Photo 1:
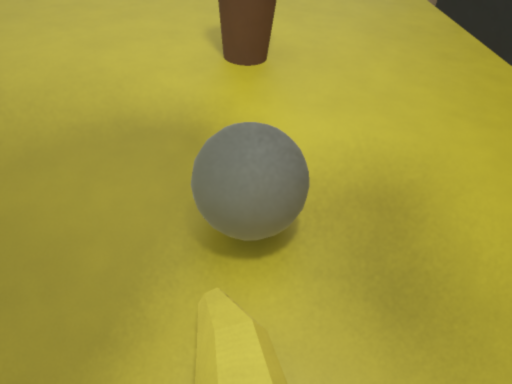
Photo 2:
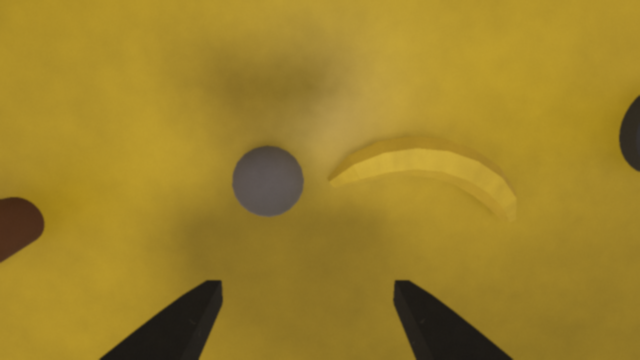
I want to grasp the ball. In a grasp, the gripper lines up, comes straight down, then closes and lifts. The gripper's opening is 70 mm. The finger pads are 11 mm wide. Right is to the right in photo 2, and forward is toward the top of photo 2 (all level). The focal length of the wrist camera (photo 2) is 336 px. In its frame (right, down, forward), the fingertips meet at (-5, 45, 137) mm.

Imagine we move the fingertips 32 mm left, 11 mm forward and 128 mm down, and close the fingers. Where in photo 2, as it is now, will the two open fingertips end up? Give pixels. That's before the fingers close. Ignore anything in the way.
(221, 187) and (312, 188)

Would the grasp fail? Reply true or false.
true

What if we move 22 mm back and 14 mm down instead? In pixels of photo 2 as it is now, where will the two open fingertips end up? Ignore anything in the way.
(233, 317) and (384, 316)

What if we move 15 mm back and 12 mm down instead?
(231, 305) and (385, 305)
